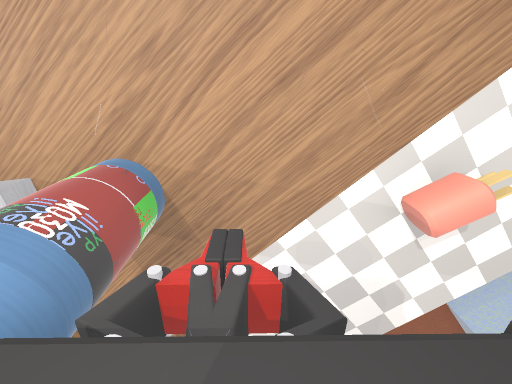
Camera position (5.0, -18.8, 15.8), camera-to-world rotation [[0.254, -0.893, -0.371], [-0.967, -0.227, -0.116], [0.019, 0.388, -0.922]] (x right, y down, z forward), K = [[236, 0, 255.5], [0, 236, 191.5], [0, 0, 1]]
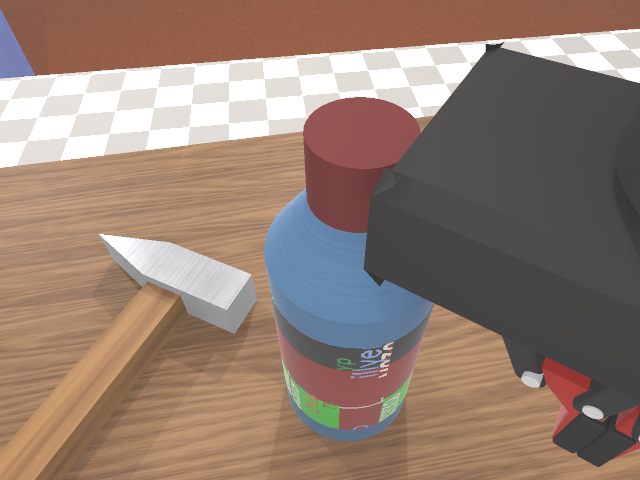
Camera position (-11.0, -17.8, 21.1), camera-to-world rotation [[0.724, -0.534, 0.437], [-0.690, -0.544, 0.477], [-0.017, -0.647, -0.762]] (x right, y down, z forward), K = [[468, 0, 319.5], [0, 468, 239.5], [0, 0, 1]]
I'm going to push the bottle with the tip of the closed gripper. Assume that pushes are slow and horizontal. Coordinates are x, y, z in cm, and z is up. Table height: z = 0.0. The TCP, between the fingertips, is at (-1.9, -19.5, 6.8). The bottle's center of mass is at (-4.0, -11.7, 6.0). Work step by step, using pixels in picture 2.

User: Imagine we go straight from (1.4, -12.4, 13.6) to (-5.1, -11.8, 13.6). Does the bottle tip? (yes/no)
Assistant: Center of mass: (350, 313)
Path: (504, 79) to (330, 174)
The push is 13.6 cm up, and the edge of the base is 2.8 cm past the center of mass.
Tipping takes table friction over about 0.2, and most tables have more.
Answer: yes
